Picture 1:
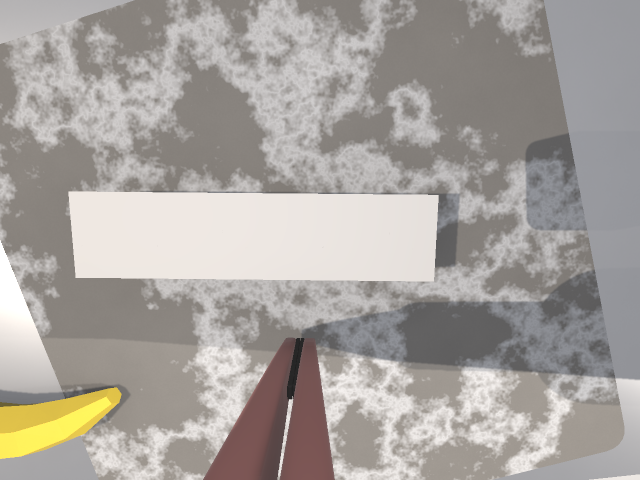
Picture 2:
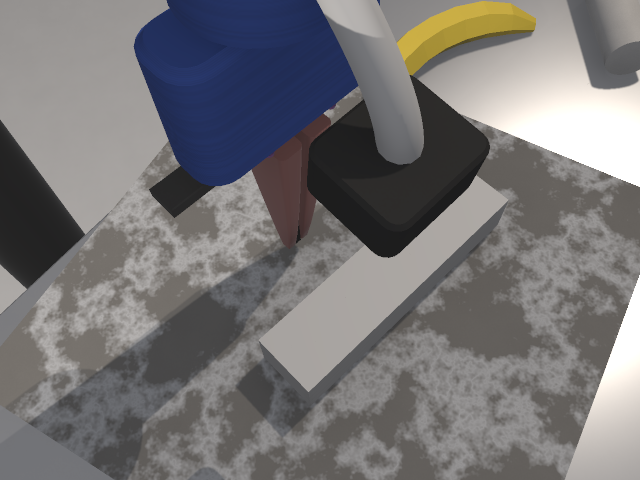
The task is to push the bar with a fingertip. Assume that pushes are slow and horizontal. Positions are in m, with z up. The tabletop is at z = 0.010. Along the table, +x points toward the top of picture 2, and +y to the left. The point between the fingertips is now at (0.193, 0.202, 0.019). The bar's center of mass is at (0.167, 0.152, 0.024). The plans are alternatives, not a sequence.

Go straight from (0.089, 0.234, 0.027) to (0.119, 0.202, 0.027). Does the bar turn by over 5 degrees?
No

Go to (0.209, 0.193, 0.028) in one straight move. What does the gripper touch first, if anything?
Nothing

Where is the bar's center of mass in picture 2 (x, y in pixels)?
(388, 277)

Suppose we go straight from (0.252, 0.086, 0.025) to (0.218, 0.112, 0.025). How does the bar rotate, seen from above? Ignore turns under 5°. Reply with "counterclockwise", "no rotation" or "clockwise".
no rotation

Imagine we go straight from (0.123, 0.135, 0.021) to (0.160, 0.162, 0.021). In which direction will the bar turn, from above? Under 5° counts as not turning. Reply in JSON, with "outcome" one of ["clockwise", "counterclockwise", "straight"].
{"outcome": "clockwise"}

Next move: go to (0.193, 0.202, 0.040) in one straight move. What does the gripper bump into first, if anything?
Nothing

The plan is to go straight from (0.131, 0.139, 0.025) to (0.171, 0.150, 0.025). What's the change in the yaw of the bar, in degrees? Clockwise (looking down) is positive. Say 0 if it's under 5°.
0
